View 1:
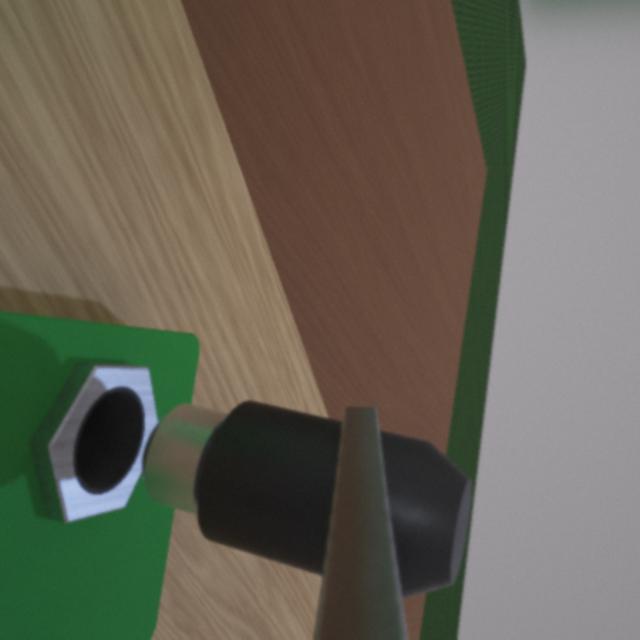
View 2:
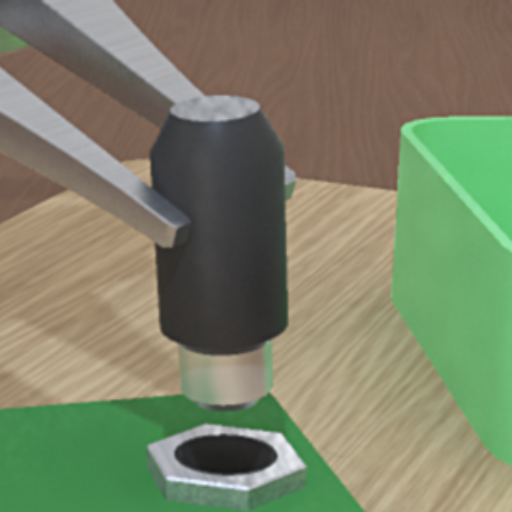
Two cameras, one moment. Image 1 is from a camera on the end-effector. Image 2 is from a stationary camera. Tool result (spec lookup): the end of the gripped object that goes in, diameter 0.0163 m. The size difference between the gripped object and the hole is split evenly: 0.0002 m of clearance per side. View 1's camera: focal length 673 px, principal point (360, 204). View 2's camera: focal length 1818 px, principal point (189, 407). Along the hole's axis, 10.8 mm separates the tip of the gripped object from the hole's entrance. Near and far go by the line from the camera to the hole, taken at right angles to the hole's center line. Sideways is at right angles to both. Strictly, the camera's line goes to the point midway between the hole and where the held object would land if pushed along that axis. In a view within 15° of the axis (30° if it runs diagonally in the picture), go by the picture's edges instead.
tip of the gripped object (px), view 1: (162, 449)
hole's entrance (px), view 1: (111, 439)
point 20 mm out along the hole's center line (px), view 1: (208, 457)
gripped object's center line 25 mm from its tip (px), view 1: (295, 485)
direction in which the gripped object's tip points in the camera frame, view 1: [-0.94, -0.11, 0.32]
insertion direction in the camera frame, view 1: [-0.94, -0.03, 0.34]
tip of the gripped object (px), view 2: (227, 397)
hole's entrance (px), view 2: (225, 454)
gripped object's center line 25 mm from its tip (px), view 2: (221, 263)
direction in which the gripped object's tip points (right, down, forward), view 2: [0.05, 0.90, 0.43]
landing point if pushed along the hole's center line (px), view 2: (225, 454)
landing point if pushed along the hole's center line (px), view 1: (111, 439)

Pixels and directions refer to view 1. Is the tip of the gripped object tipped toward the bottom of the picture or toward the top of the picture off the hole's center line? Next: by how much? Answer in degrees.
4° up

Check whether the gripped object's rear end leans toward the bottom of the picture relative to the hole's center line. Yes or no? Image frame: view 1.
yes

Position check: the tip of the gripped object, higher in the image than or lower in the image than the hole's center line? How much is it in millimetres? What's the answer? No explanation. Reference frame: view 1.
0 mm

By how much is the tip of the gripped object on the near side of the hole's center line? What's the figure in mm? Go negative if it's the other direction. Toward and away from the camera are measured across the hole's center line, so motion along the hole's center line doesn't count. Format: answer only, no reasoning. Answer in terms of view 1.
0

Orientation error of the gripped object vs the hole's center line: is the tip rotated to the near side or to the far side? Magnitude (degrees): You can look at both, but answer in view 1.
3° to the near side

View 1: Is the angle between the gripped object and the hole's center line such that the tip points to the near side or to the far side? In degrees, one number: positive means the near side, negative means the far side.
3
